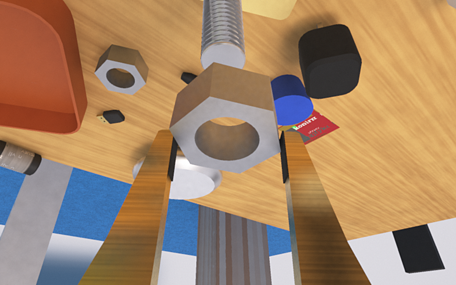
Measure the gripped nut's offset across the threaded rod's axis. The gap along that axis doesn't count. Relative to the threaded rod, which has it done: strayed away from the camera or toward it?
toward
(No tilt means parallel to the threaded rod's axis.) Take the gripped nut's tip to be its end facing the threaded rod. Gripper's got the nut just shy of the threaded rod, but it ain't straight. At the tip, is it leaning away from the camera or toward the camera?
Away
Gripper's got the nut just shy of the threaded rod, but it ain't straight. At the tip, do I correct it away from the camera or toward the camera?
Toward
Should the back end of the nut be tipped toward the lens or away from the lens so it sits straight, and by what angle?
Away from the lens, 8°
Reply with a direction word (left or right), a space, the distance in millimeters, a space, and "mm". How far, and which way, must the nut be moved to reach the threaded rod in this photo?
left 2.2 mm
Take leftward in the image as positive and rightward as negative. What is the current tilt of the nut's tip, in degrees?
-3°
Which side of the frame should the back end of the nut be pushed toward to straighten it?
Right
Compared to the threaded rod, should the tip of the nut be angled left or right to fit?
Left.
